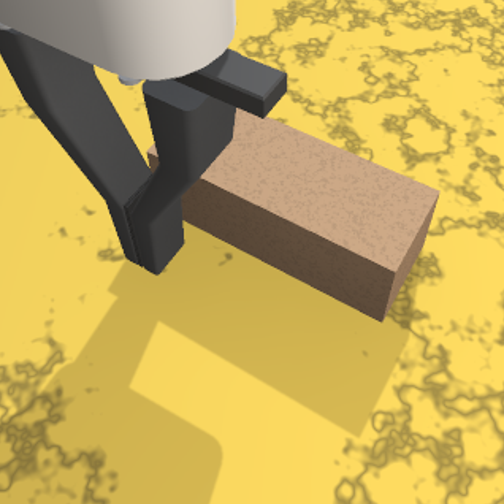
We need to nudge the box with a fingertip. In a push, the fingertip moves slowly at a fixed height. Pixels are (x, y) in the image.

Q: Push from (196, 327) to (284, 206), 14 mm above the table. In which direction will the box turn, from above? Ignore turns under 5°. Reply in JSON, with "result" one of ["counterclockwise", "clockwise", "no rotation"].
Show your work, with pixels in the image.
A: In the image, it goes mostly up.
The center of mass is at (288, 199).
The push's line passes through the center of mass.
Pushing up, through the center of mass, slides it with almost no turn.
Answer: {"result": "no rotation"}
